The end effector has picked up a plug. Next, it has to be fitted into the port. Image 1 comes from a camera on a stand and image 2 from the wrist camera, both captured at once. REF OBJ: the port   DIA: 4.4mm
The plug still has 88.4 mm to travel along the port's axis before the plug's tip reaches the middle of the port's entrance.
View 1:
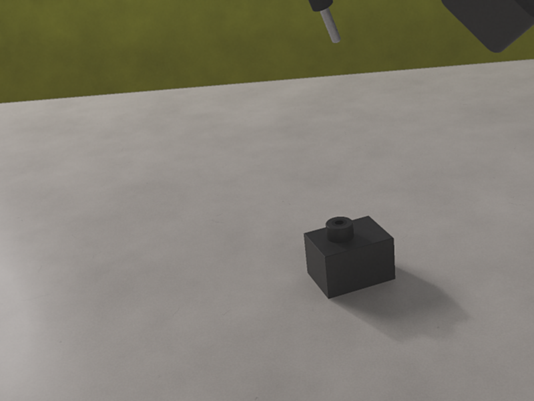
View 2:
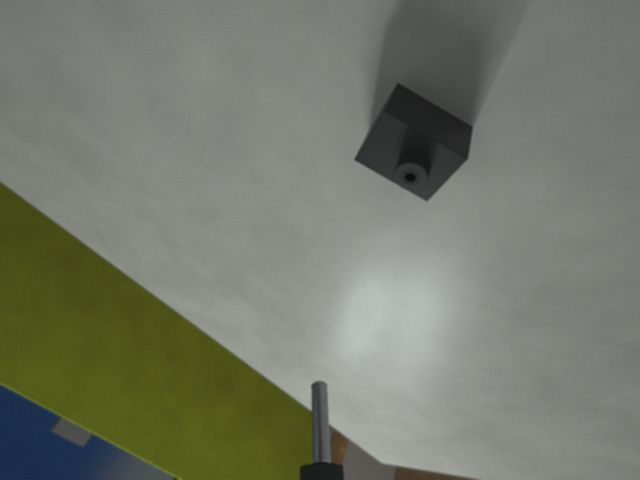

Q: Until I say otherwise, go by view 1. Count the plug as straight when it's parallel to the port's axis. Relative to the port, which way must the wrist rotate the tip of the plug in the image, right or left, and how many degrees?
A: Left, 17 degrees

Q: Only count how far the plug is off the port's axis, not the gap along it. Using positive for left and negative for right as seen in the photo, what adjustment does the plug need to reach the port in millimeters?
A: +4.7 mm

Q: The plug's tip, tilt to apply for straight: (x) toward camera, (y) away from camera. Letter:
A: x

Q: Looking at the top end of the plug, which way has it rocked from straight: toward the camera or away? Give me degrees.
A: Toward the camera, 14°

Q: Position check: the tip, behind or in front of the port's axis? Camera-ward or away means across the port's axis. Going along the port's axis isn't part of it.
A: behind

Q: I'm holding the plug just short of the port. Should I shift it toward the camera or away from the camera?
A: I should shift it toward the camera.

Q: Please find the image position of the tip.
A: (337, 41)

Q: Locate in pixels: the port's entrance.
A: (339, 222)

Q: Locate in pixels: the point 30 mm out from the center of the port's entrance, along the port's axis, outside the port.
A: (335, 166)

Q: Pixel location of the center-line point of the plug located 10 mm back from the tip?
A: (329, 21)

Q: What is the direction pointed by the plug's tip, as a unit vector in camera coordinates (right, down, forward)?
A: [0.40, 0.71, 0.59]

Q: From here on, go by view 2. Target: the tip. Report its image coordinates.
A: (319, 382)

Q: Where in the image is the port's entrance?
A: (410, 177)

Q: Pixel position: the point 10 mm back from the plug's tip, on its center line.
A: (320, 426)

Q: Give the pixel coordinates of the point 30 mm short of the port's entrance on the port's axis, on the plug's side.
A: (393, 229)

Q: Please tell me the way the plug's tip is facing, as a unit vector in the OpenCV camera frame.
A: [-0.02, -0.77, 0.64]

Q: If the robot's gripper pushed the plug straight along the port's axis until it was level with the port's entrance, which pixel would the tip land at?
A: (394, 172)

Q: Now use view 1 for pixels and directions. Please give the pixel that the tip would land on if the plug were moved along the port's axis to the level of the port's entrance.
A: (348, 218)
